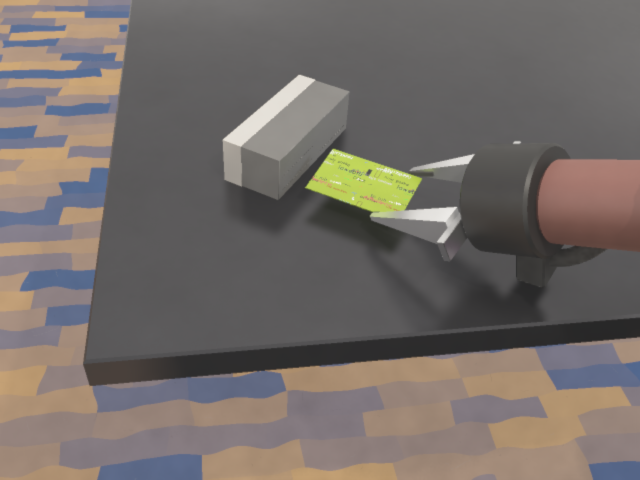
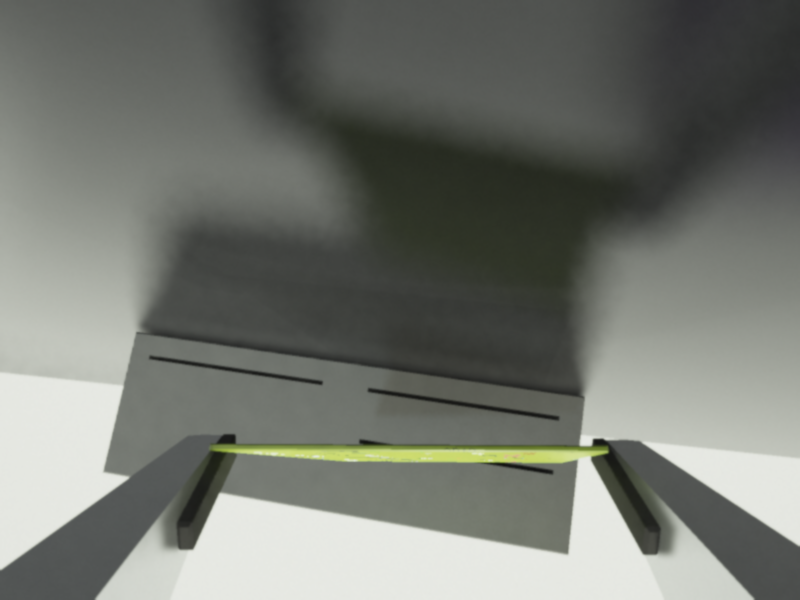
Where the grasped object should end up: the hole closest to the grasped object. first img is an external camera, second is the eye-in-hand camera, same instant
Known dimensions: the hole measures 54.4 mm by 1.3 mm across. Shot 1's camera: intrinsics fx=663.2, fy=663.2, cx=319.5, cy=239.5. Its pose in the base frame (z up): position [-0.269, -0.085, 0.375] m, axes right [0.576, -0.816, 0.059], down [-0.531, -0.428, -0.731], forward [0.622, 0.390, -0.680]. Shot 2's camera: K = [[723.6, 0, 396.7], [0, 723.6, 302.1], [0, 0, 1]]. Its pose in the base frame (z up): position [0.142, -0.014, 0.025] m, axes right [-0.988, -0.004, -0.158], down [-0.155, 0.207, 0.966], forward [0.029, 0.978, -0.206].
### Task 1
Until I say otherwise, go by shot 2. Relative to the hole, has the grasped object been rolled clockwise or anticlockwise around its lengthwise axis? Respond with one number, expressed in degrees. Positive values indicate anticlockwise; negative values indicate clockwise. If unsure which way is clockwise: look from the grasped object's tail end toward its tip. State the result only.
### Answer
9

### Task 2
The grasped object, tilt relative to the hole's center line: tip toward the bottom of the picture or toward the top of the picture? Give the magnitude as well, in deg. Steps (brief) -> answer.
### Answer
Tip at [450, 459]
50 mm back along its center line: [429, 454]
If it were straight, that would be at [436, 455]
The difference has a component of 0.9 px toward the top of the picture
At about 5.62 px/mm, that's 0.9 / 5.62 = 0.2 mm
Its tail end leans asin(0.2 / 50) = 0° that way
Answer: 0°

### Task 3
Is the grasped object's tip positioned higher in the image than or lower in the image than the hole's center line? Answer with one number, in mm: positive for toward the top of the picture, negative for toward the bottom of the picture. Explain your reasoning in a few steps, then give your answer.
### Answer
Tip at [450, 459], hole at [454, 456]
Gap along the axis ≈ 21.8 mm
Pushed straight in, it lands at [454, 461]
Its miss has a component of 4.5 px toward the bottom of the picture
Scale that way ≈ 3.68 px/mm
Offset = 4.5 / 3.68 = 1.2 mm
Answer: -1.2

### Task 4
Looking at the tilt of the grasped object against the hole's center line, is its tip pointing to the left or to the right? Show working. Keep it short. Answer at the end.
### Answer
Tip at [450, 459]
50 mm back along its center line: [429, 454]
If it were straight, that would be at [436, 455]
The difference has a component of 7.5 px to the left
At about 5.49 px/mm, that's 7.5 / 5.49 = 1.4 mm
Its tail end leans asin(1.4 / 50) = 2° that way, so its tip points to the right
Answer: right
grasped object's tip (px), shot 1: [319, 167]
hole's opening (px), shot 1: [298, 161]
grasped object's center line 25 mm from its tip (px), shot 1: [345, 176]
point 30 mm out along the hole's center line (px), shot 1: [327, 171]
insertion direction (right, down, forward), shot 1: [-0.88, -0.36, 0.31]
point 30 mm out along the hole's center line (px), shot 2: [448, 454]
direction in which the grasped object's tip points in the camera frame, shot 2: [0.15, 0.23, 0.96]
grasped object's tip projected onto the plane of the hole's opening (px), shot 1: [298, 160]
